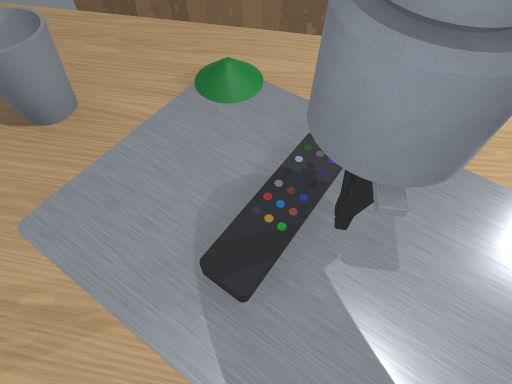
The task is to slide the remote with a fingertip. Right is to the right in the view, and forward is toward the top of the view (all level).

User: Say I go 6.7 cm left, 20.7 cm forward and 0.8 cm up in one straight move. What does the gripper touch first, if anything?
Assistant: Nothing
